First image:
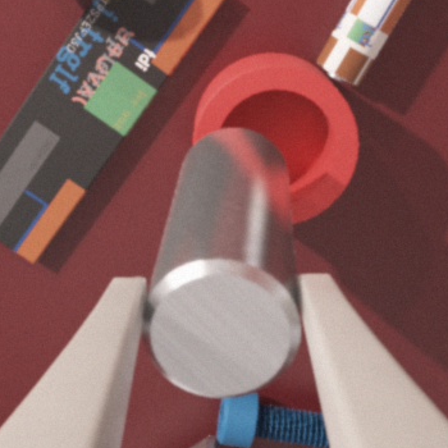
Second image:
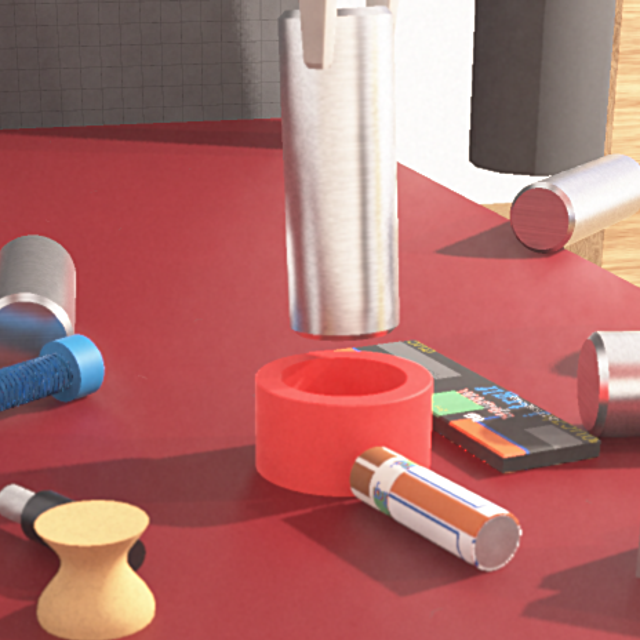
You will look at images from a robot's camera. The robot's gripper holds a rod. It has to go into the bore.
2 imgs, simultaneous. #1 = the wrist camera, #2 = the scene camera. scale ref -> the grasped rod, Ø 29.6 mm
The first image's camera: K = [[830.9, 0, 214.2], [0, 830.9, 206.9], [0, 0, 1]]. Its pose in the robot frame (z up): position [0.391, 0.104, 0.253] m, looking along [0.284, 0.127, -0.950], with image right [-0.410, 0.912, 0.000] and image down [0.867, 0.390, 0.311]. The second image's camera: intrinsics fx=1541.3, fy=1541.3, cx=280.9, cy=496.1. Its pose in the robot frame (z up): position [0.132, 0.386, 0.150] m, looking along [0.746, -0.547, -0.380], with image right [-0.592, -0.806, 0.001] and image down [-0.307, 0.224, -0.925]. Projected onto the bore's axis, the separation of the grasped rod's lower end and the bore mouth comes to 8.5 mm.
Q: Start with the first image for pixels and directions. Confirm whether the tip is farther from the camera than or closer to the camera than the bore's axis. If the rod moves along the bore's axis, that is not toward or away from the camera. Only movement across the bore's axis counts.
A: farther

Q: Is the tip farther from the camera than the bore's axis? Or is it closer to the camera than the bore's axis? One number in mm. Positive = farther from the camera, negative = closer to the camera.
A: 4

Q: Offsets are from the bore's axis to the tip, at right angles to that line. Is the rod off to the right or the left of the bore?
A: It's off to the left.

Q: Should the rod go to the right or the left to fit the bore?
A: It should go to the right.

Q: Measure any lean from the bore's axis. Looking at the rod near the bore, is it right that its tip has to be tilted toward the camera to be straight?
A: No

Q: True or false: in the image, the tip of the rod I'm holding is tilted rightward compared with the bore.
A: True

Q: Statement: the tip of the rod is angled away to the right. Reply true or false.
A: true
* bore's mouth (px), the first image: (275, 148)
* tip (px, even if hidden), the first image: (234, 177)
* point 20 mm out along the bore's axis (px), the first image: (281, 167)
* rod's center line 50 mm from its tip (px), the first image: (227, 257)
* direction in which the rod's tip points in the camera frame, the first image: [0.05, -0.38, 0.92]
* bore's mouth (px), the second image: (343, 376)
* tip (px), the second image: (344, 331)
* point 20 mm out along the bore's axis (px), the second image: (344, 302)
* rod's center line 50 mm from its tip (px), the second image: (339, 141)
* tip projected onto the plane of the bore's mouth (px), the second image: (344, 361)
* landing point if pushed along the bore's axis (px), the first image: (234, 169)

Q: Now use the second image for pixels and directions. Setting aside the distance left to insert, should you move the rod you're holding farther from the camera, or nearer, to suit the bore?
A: Nearer

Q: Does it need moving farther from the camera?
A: No.
